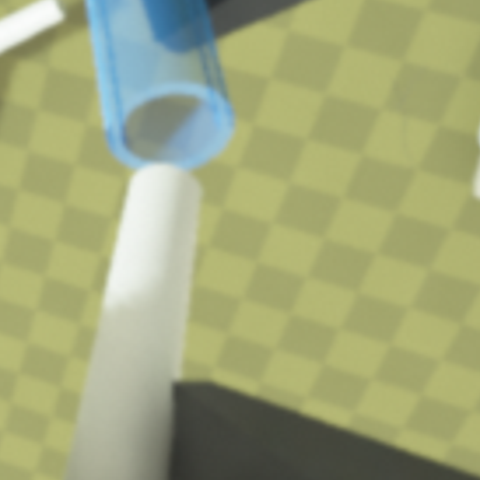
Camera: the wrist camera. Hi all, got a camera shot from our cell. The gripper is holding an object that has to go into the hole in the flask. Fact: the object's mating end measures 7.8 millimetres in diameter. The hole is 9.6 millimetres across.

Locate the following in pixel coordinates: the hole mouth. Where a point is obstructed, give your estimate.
(170, 129)
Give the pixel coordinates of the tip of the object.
(166, 188)
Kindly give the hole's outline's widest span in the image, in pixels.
99
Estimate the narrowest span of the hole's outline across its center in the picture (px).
69
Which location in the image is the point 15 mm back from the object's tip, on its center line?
(143, 318)
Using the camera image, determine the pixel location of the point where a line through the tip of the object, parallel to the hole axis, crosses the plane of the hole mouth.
(152, 113)
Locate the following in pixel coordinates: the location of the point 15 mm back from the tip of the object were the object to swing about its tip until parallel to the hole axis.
(190, 319)
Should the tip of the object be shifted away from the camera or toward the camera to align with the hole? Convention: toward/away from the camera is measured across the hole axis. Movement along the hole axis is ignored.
Away
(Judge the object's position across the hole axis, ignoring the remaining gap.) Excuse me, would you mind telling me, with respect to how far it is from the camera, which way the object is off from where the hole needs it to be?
Too near the camera
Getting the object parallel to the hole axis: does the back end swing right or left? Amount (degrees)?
14 degrees right
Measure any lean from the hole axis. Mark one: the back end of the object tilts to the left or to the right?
left
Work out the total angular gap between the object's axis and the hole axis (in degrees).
15
